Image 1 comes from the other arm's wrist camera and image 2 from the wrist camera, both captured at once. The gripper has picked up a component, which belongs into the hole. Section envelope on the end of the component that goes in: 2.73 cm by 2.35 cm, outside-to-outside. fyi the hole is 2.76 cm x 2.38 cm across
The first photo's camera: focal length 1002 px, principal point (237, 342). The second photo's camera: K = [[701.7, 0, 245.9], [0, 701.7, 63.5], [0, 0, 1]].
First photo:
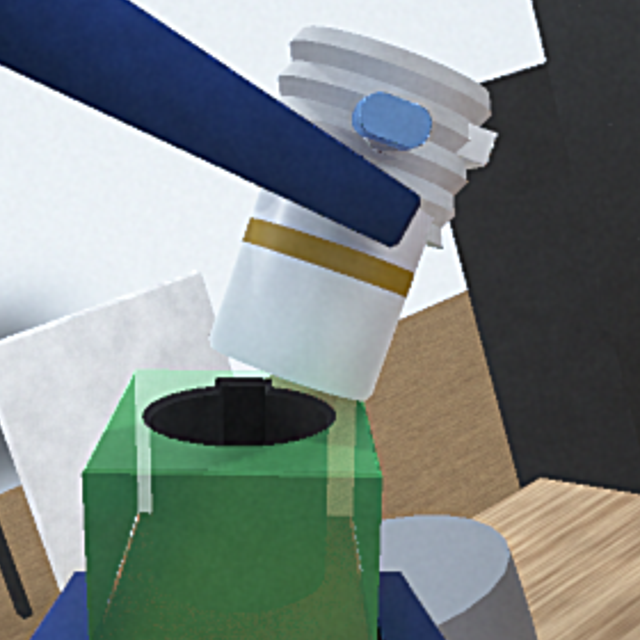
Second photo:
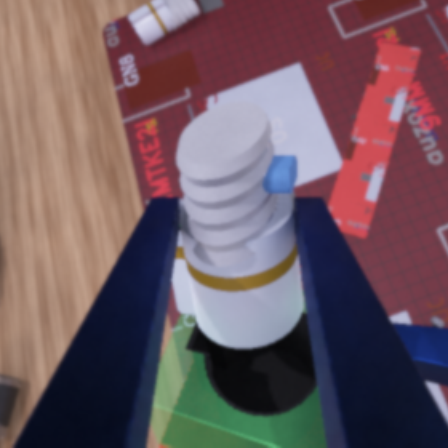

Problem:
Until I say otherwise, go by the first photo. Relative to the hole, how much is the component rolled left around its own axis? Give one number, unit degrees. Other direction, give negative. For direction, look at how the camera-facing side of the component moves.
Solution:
-6
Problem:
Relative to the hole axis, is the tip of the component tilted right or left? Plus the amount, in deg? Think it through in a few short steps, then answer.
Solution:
Tip at (287, 372)
30 mm back along its center line: (361, 162)
If it were straight, that would be at (290, 149)
The difference has a component of 73.8 px right
At about 7.61 px/mm, that's 73.8 / 7.61 = 9.7 mm
Its back end leans asin(9.7 / 30) = 19° that way, so its tip points left
=> left, 19°
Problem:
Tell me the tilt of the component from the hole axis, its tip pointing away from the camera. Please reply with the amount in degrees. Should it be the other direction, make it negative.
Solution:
-11
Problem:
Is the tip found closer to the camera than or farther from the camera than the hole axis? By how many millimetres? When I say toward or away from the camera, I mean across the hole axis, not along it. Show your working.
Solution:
The first photo: tip at (287, 372), hole at (239, 413)
The second photo: tip at (250, 309), hole at (264, 353)
Let g be the gap along the axis, d the offset away from the first photo's camera, and s the offset to the right in the first photo
s ≈ 6.5 mm
In the first photo it looks 5.6 mm out along the axis: 0.95 g + 0.32 d - 0.01 s = 5.6
In the second photo it looks -2.3 mm across the axis (right is positive): -0.93 d + 0.37 s = -2.3
Solving: g = 4.3 mm, d = 5.1 mm
=> farther, 5.1 mm
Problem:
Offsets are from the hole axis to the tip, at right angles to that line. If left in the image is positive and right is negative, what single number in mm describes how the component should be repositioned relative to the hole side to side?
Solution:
+6.5 mm
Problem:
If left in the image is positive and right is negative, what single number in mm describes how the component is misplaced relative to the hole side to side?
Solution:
-6.5 mm
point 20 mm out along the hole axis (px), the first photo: (239, 264)
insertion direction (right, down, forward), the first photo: [0.00, 0.97, 0.25]
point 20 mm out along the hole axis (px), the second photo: (260, 306)
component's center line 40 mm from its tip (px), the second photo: (226, 147)
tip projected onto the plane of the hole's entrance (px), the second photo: (251, 319)
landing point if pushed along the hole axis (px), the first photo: (287, 401)
